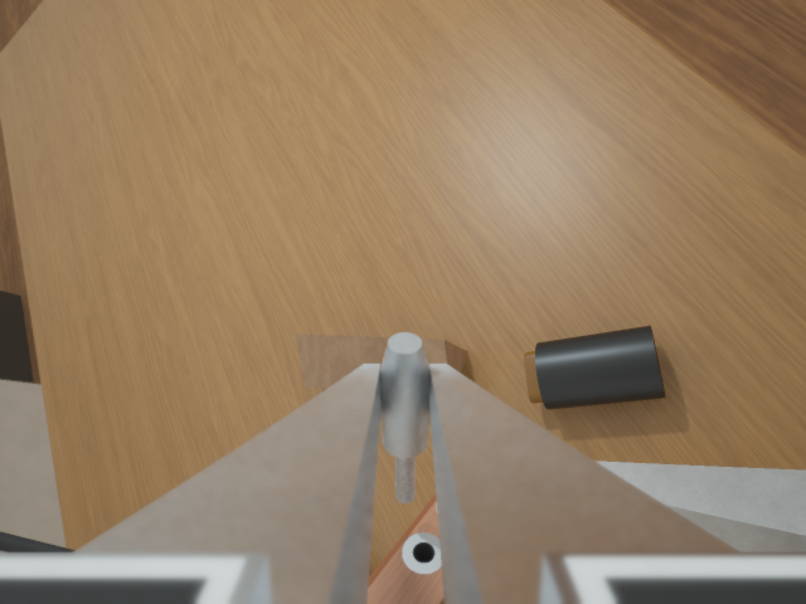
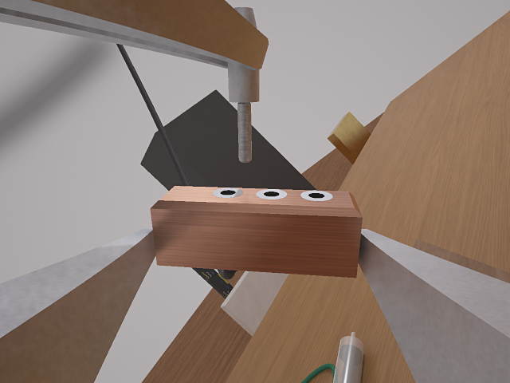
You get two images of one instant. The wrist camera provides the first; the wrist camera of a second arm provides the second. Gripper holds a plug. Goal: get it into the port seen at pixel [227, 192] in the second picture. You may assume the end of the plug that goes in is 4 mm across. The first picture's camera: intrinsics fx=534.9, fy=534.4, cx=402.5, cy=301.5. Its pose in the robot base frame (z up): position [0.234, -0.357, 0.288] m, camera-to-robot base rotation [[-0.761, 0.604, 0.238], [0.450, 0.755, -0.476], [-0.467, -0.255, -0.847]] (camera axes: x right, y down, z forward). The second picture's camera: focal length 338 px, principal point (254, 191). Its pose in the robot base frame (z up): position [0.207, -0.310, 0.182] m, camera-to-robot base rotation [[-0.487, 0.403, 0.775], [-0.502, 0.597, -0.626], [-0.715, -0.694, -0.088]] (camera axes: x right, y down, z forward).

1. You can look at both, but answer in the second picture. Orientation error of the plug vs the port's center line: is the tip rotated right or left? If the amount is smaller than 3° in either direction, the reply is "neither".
neither

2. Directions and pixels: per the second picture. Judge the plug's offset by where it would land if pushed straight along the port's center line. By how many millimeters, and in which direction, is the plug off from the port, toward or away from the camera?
7 mm away from the camera

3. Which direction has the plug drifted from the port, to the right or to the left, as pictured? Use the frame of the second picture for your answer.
It has drifted to the right.

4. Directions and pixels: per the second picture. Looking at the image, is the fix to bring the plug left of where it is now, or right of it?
The fix is to bring it left.
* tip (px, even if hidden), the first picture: (405, 497)
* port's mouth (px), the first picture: (423, 552)
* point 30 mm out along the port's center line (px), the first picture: (426, 457)
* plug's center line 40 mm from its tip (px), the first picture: (404, 352)
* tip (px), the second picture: (245, 161)
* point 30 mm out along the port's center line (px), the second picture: (223, 86)
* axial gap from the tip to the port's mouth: 8 mm
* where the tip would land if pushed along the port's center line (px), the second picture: (245, 185)
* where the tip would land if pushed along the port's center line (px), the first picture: (405, 518)
